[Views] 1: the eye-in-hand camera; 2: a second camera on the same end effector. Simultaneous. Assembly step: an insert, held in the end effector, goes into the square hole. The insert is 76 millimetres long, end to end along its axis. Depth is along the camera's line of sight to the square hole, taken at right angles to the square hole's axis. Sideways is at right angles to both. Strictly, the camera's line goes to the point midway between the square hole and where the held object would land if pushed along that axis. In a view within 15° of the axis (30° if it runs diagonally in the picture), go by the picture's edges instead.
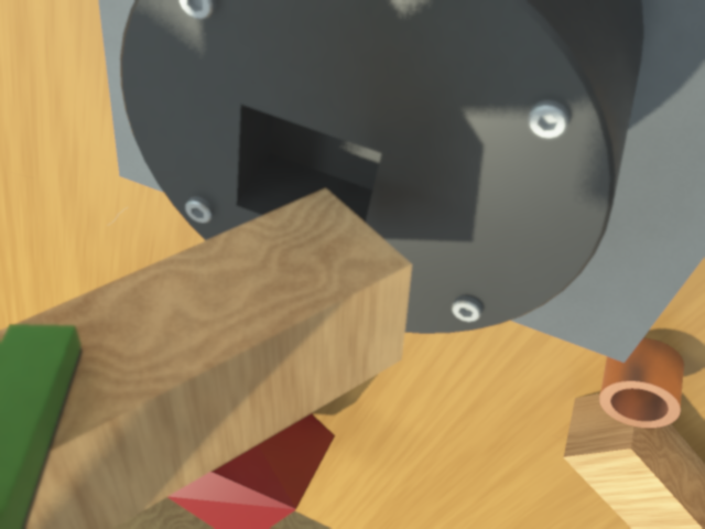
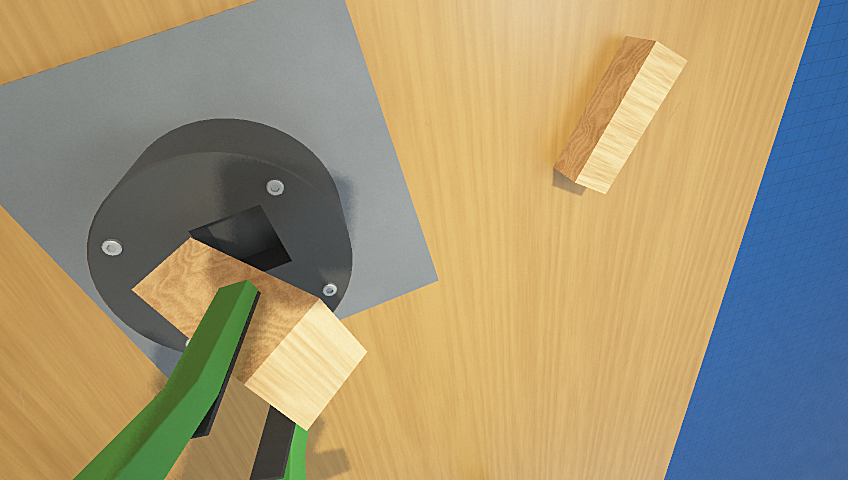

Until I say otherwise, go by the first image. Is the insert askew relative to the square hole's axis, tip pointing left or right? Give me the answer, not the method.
Right
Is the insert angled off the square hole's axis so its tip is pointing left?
No
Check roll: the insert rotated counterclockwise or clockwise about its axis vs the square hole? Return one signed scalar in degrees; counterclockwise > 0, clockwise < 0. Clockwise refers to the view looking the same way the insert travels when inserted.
10
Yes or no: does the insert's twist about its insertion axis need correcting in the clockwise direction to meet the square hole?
Yes
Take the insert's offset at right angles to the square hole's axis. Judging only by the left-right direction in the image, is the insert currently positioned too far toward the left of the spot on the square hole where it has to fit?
No
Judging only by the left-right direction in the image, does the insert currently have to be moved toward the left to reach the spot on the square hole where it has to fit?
Yes
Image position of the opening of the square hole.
(303, 181)
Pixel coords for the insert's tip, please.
(364, 275)
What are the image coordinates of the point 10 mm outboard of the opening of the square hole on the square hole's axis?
(282, 216)
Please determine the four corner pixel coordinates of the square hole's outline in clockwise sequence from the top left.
(240, 103), (381, 153), (358, 250), (236, 205)
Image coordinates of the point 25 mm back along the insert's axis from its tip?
(242, 336)
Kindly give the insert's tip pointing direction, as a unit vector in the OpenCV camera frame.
[0.80, -0.40, 0.45]
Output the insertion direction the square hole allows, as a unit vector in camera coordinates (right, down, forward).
[0.33, -0.70, 0.63]
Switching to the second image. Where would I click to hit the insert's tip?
(187, 284)
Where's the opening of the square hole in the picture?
(242, 246)
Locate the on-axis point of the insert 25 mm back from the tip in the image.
(219, 305)
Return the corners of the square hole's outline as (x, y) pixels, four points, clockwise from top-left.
(188, 231), (260, 204), (292, 261), (227, 286)
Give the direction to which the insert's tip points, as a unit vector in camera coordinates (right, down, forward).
[-0.74, -0.20, 0.64]
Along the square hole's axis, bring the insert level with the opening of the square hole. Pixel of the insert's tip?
(195, 261)
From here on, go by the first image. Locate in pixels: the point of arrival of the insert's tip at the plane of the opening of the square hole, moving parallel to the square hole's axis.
(390, 217)
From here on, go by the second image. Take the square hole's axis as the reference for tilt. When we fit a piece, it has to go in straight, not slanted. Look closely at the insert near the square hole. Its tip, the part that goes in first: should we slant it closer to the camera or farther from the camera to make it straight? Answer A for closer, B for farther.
A
